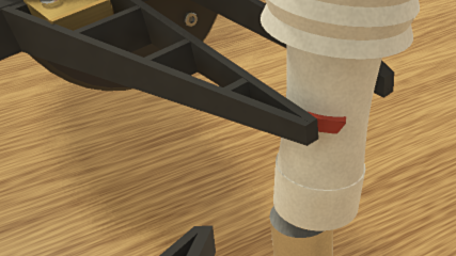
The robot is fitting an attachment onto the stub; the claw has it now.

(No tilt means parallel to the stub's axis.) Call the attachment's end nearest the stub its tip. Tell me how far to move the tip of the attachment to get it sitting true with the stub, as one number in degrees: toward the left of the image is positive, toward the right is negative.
-6.3°

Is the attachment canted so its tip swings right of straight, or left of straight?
Left

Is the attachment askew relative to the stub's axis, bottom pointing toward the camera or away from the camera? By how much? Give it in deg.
4.8° toward

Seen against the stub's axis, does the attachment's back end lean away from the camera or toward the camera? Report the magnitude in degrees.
4.8° away

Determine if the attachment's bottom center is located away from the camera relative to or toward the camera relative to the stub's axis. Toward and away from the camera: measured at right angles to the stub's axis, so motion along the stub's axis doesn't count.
Away

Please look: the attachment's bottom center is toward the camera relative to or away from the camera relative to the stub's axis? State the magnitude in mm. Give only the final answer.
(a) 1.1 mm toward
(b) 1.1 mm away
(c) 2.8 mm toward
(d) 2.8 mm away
b

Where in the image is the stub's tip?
(301, 214)

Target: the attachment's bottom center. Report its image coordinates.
(316, 203)

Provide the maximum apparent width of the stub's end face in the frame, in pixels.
64

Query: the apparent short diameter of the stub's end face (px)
44

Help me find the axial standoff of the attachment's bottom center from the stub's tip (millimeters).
3.0

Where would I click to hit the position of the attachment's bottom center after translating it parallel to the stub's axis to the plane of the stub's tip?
(316, 211)

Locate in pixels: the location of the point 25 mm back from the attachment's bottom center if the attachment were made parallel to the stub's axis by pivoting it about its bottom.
(314, 127)
